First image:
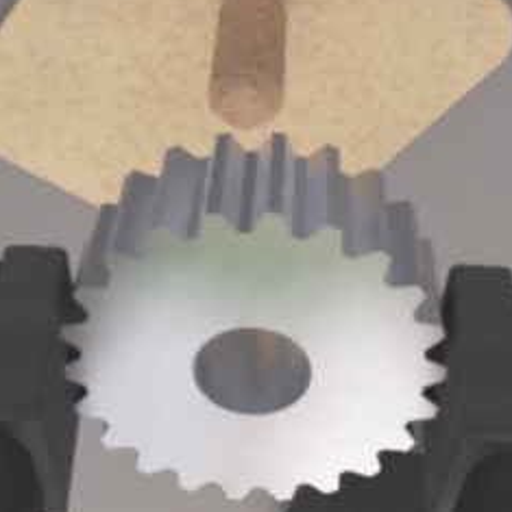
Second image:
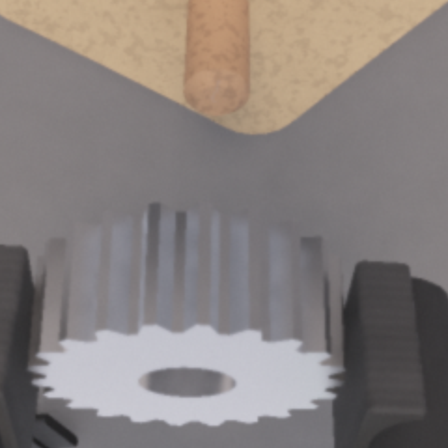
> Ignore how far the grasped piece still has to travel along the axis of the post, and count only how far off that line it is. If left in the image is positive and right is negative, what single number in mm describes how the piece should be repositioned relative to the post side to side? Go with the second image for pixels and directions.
-3.3 mm

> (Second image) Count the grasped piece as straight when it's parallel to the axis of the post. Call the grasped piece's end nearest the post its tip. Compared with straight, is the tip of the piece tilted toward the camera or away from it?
The tip is tilted 9° toward the camera.

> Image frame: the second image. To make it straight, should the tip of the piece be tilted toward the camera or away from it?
The tip should be tilted 9° away from the camera.

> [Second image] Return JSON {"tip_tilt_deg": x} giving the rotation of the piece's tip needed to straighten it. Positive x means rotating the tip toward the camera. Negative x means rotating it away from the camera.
{"tip_tilt_deg": -9}
